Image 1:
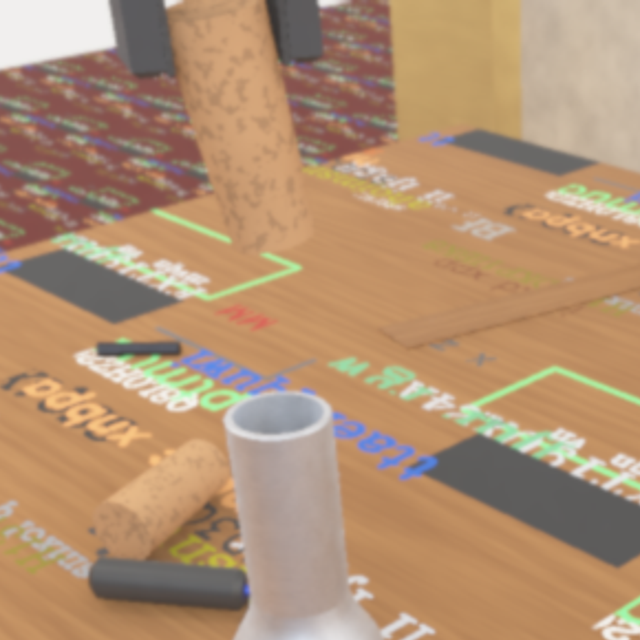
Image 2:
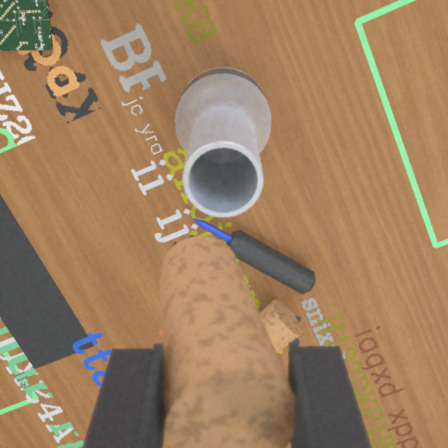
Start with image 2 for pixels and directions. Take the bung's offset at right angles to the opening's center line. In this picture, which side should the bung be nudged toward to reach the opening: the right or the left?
It should be nudged toward the right.
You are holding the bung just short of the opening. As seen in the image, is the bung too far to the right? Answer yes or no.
No
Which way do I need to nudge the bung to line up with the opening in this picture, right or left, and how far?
Right, 5 mm
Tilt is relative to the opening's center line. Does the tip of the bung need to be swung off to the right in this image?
Yes.
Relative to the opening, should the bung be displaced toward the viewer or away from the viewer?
Toward the viewer
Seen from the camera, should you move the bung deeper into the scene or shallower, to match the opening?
Shallower
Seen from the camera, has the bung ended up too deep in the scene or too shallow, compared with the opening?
Too deep
